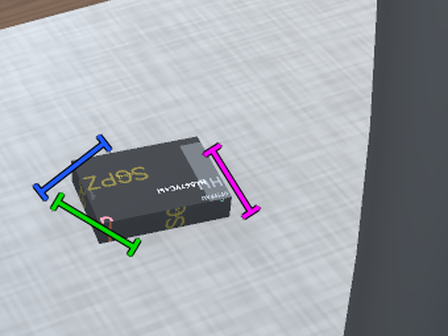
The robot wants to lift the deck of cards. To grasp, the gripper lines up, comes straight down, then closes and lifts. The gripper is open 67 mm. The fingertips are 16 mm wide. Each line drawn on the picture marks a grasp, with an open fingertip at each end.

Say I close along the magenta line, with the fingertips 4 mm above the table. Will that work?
No.
